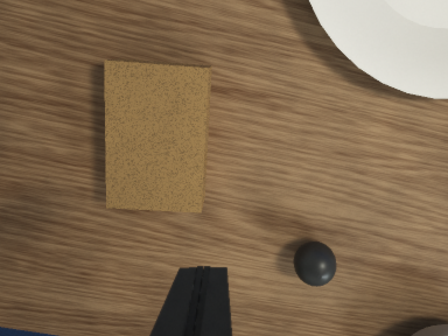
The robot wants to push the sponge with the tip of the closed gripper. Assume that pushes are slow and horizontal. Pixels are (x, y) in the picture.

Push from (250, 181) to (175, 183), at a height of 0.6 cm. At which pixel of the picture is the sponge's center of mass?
(160, 135)

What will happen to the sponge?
It slides, and turns clockwise by about 20° (seen from above).
